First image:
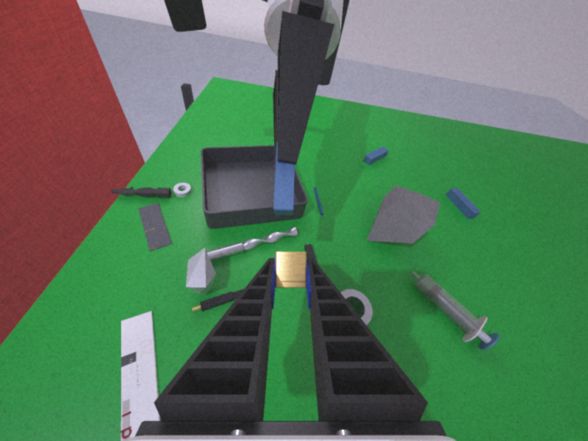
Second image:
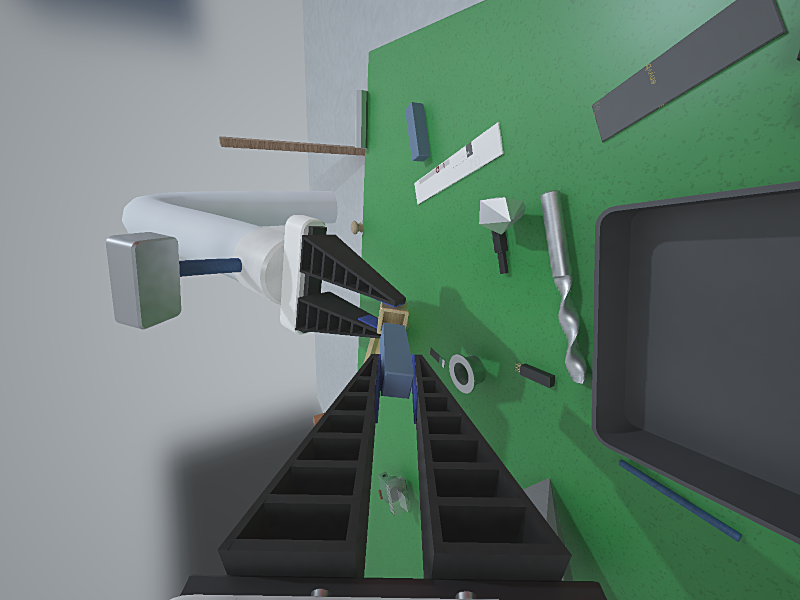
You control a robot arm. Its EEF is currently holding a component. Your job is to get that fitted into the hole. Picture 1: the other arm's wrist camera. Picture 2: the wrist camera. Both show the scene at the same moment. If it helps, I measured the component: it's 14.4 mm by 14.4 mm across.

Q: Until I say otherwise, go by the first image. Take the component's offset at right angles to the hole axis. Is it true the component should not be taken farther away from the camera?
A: No
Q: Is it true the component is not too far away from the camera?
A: Yes
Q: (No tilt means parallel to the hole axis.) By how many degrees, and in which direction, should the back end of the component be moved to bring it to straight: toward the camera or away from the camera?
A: 3°, toward the camera
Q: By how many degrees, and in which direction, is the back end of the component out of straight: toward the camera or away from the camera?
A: 3°, away from the camera
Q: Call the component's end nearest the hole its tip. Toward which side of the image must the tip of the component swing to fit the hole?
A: Right
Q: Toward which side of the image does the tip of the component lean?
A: Left
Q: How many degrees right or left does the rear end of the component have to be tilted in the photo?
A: 2° left.
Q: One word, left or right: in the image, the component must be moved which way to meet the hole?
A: right
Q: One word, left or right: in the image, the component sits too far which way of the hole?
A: left
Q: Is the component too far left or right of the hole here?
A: left
